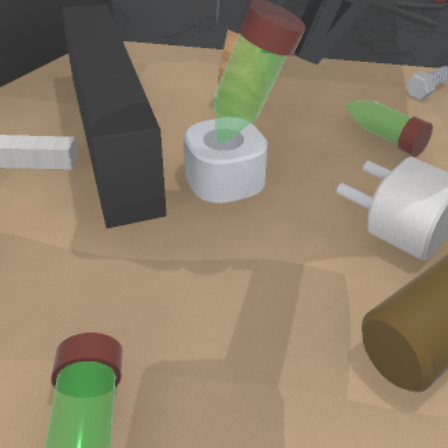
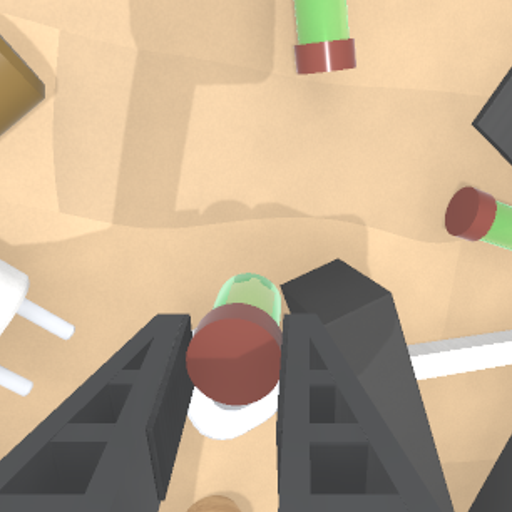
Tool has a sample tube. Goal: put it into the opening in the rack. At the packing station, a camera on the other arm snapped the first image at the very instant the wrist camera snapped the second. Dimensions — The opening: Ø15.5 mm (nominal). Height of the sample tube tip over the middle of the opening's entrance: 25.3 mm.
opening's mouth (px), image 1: (223, 139)
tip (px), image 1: (221, 139)
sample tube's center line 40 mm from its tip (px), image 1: (275, 17)
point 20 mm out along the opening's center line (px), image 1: (224, 92)
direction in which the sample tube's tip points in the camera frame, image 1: [-0.41, 0.77, 0.49]
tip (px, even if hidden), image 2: (254, 284)
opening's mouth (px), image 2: (235, 387)
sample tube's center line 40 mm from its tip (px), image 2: (235, 360)
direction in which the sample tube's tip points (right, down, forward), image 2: [0.00, -0.37, 0.93]
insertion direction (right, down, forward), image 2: [-0.35, -0.34, 0.88]
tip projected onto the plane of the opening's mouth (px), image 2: (228, 257)
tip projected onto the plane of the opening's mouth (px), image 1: (221, 205)
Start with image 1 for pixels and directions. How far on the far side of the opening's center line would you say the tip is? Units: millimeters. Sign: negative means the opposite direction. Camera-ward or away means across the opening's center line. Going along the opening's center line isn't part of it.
-39.0
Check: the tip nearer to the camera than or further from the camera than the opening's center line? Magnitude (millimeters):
nearer, 39.0 mm
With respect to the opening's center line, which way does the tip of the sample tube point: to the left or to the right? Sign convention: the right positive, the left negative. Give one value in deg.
-20
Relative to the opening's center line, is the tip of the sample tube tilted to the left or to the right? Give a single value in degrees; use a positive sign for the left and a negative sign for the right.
20
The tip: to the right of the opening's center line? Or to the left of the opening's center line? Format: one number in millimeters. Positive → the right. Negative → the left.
-0.7
